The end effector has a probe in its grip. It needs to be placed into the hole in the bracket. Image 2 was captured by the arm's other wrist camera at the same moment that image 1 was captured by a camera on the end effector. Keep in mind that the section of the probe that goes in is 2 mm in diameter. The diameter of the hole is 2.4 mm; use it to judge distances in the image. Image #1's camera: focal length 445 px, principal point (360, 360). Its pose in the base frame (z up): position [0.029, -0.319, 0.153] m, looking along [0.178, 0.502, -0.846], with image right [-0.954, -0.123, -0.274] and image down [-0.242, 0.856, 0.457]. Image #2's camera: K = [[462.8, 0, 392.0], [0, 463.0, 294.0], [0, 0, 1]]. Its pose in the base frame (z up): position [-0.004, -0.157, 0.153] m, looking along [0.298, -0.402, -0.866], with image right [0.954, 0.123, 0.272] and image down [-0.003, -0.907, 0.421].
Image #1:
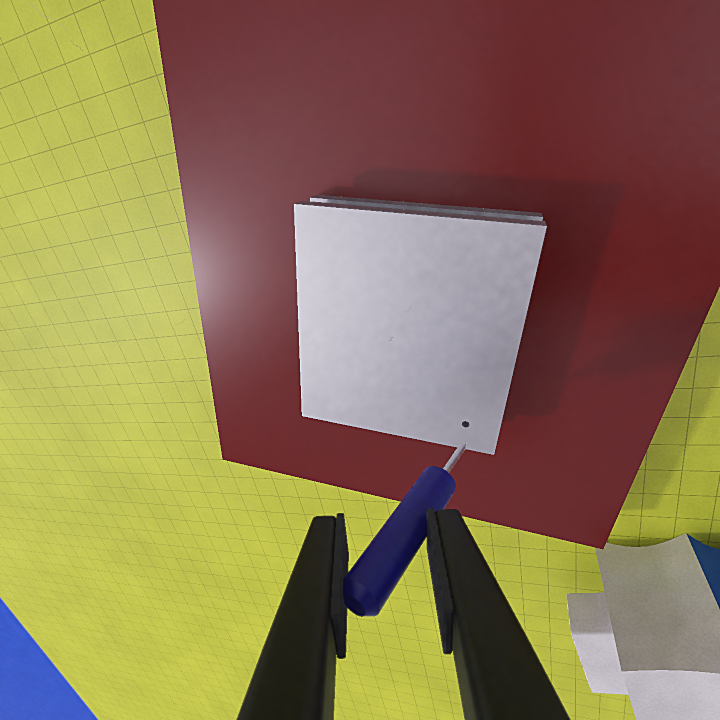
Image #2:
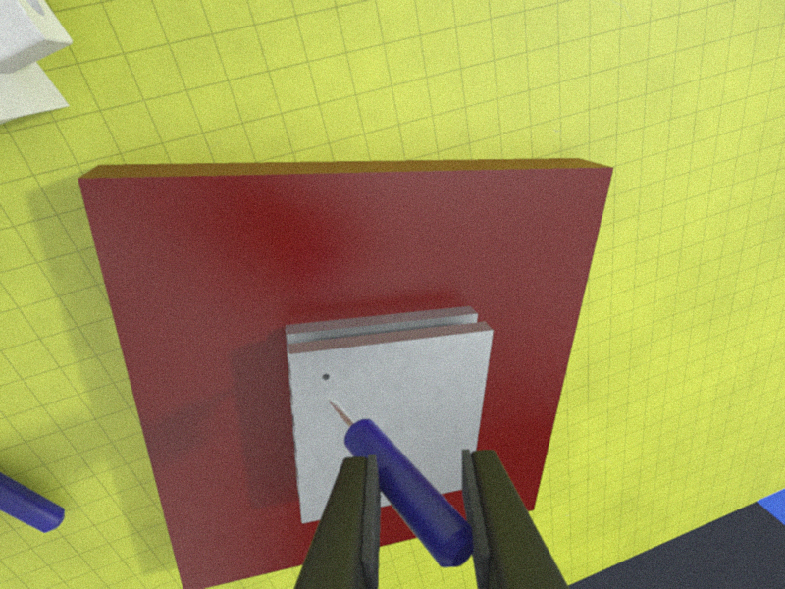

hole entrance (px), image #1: (465, 424)
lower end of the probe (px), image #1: (466, 441)
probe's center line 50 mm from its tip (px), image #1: (375, 574)
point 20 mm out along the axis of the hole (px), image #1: (460, 467)
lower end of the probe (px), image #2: (328, 397)
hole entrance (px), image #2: (325, 376)
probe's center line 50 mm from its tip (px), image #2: (437, 524)
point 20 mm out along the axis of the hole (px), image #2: (336, 420)
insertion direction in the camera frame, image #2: [-0.27, -0.42, 0.87]
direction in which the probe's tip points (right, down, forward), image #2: [-0.55, -0.34, 0.76]
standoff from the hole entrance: 9.1 mm
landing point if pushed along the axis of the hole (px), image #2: (323, 378)
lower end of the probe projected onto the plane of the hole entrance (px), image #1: (468, 423)

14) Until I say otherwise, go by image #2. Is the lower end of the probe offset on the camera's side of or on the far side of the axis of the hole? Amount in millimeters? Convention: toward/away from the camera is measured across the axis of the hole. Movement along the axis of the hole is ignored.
far side, 0.3 mm

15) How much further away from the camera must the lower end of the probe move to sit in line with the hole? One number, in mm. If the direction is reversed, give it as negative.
-0.3

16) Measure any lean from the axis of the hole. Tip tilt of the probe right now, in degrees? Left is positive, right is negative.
+17°

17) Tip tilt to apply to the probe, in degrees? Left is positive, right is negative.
-17°
